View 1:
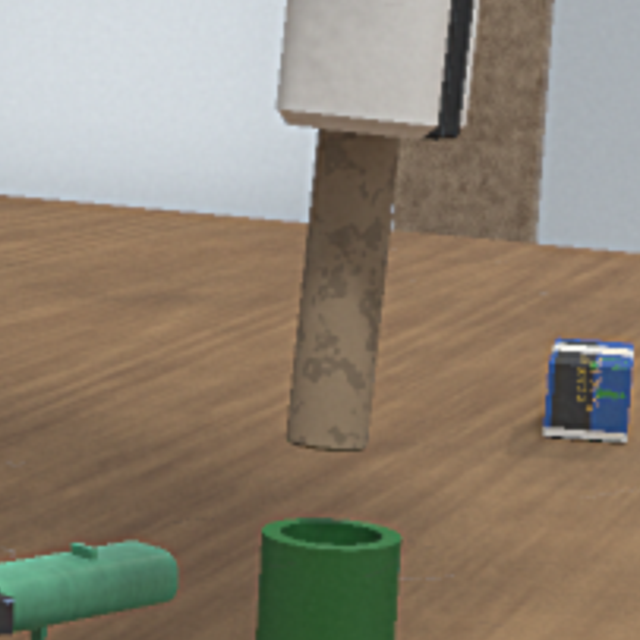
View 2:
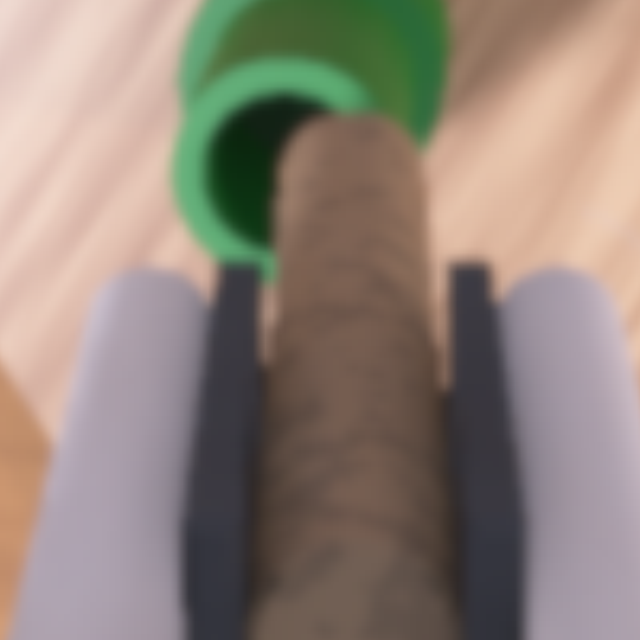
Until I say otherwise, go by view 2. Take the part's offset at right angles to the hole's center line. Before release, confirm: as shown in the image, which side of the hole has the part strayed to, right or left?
Right
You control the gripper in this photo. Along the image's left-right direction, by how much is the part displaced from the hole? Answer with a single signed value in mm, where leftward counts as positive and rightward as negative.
-3.8 mm
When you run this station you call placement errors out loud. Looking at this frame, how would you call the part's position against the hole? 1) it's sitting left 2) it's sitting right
2
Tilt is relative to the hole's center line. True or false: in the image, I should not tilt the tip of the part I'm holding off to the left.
True
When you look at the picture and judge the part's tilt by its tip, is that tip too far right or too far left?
The tip is too far left.
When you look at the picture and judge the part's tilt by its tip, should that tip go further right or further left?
The tip should go further right.
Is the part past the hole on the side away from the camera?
No
